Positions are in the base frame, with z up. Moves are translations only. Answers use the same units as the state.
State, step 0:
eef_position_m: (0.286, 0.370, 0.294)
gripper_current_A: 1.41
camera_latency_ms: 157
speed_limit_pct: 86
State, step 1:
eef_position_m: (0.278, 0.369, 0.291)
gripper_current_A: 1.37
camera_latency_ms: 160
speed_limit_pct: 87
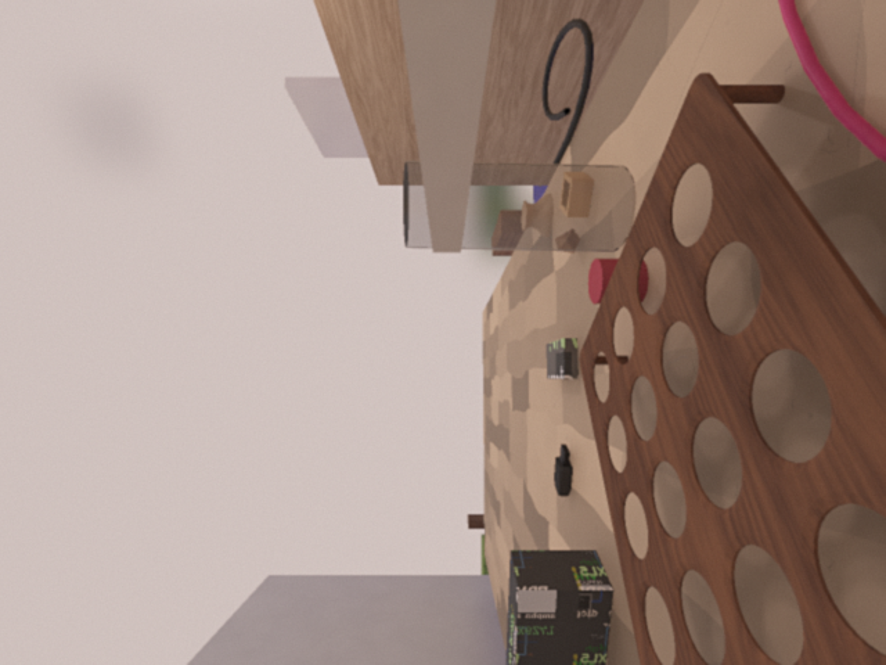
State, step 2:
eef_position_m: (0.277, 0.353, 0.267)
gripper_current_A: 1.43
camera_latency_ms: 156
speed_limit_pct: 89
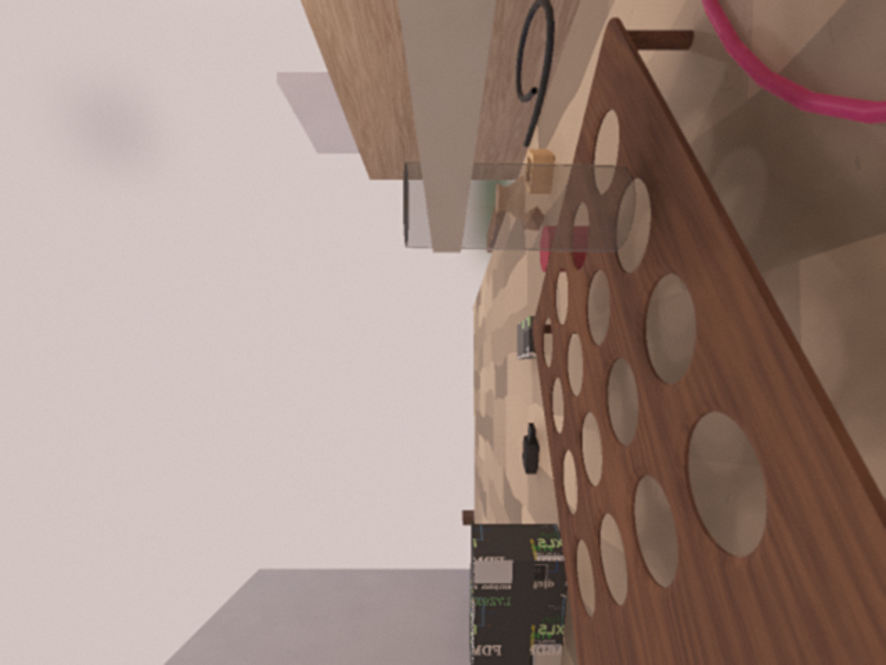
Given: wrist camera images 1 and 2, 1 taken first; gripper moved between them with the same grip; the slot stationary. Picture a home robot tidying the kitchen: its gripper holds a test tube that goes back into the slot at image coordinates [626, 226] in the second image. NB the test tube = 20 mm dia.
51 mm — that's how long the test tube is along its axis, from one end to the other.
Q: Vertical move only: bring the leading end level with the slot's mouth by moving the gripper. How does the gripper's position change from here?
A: (0.000, 0.000, -0.004)

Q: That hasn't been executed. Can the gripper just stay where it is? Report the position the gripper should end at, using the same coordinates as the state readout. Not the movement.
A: (0.277, 0.353, 0.267)

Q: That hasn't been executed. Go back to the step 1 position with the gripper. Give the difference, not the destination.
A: (0.001, 0.016, 0.024)
